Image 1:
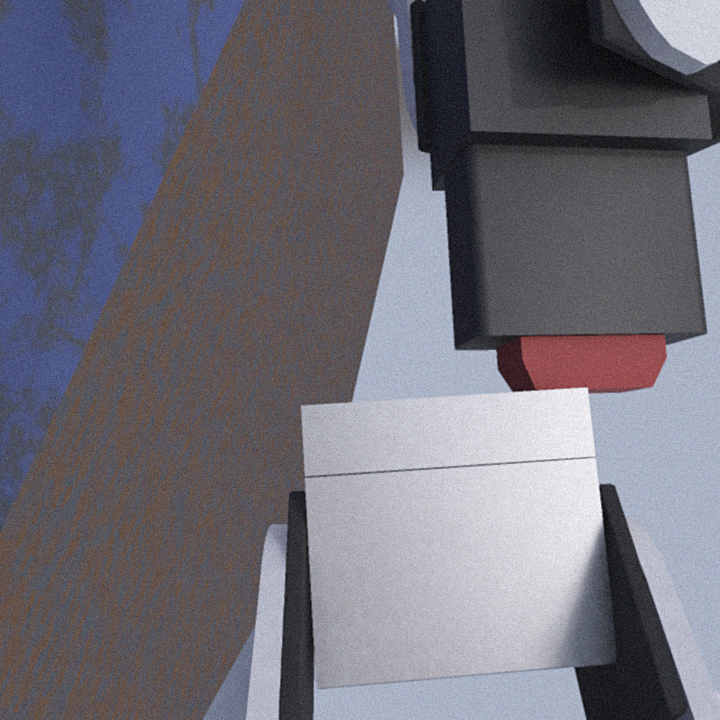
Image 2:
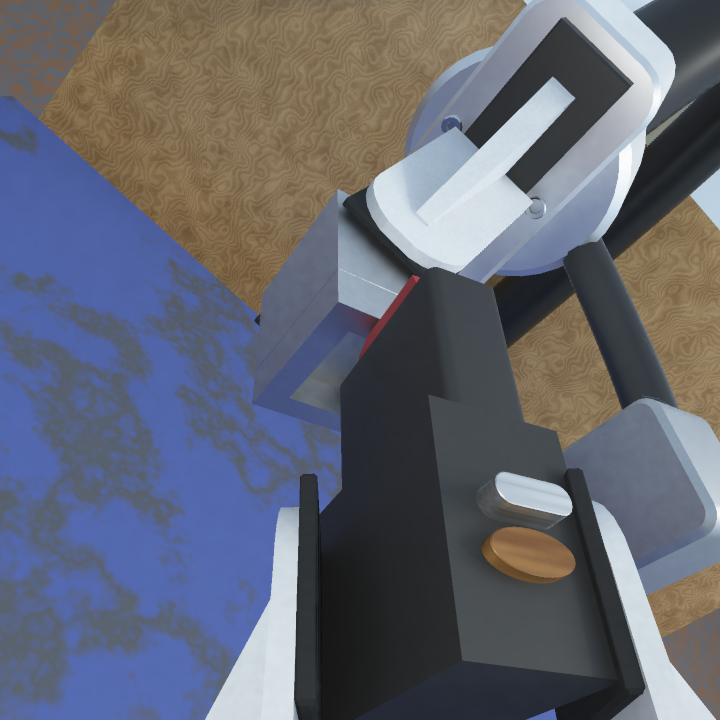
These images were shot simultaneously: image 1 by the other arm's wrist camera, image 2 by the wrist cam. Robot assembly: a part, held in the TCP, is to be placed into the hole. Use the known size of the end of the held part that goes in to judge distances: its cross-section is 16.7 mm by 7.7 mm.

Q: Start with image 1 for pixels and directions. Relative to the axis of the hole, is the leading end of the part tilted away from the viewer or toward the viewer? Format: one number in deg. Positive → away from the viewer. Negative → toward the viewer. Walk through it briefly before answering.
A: Leading end at [582, 391]
30 mm back along its center line: [559, 141]
If it were straight, that would be at [553, 141]
The difference has a component of 1.1 px away from the viewer
At about 3.68 px/mm, that's 1.1 / 3.68 = 0.3 mm
Its back end leans asin(0.3 / 30) = 1° that way, so its leading end points toward the viewer
Answer: -1
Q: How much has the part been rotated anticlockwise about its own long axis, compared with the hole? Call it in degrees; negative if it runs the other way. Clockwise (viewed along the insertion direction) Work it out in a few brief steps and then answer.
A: Across its leading end, its midline runs from [525, 393] to [637, 390]
Matched to the hole, that would run from [523, 393] to [640, 389]
So it's rolled about 6° anticlockwise
Answer: 6
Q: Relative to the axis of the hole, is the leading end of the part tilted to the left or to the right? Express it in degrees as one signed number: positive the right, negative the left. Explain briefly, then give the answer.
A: Leading end at [582, 391]
30 mm back along its center line: [559, 141]
If it were straight, that would be at [553, 141]
The difference has a component of 6.2 px to the right
At about 8.77 px/mm, that's 6.2 / 8.77 = 0.7 mm
Its back end leans asin(0.7 / 30) = 1° that way, so its leading end points to the left
Answer: -1
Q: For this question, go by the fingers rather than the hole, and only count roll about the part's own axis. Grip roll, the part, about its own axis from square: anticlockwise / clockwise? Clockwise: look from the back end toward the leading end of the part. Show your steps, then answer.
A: Across its leading end, its midline runs from [525, 393] to [637, 390]
Square in the fingers, that would run from [541, 390] to [618, 392]
So it's rolled about 25° clockwise
Answer: Clockwise
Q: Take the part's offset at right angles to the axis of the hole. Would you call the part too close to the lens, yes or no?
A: No
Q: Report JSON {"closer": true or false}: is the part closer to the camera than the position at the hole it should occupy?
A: {"closer": false}
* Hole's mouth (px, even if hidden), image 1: [430, 404]
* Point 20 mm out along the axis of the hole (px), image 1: [416, 231]
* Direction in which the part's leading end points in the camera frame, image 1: [0.04, 0.99, -0.14]
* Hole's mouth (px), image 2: [344, 376]
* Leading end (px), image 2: [407, 313]
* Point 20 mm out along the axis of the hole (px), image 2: [346, 489]
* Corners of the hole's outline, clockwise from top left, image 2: [349, 331], [404, 353], [341, 415], [289, 398]
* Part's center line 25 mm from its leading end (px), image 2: [424, 464]
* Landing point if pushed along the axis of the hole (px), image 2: [407, 312]
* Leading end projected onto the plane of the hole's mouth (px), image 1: [582, 394]
